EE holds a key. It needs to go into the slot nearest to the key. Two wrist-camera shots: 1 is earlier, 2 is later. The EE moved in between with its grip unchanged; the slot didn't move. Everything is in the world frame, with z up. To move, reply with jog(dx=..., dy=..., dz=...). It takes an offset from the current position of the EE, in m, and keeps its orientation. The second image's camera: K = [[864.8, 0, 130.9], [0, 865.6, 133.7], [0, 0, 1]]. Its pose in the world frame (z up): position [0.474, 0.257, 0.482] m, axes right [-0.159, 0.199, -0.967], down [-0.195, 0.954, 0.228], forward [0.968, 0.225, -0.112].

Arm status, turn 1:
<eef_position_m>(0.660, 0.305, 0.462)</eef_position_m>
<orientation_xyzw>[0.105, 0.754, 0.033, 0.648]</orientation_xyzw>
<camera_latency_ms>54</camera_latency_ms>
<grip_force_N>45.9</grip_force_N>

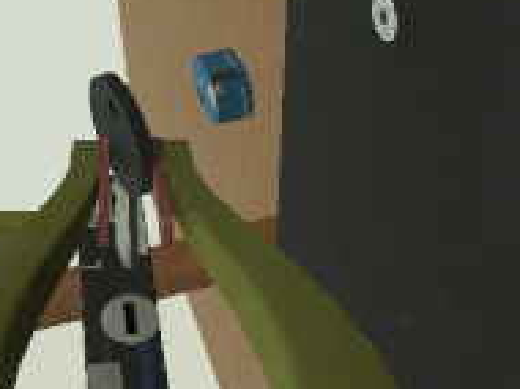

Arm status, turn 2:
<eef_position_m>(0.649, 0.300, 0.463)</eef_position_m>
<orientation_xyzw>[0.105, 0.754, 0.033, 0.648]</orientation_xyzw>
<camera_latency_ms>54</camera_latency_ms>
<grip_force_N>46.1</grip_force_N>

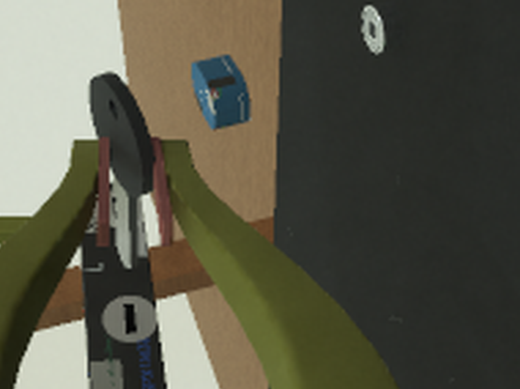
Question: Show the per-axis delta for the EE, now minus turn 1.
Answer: (-0.011, -0.005, 0.001)
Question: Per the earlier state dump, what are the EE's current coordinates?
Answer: (0.649, 0.300, 0.463)
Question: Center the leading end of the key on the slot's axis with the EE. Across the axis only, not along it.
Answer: jog(dx=0.002, dy=-0.001, dz=-0.001)
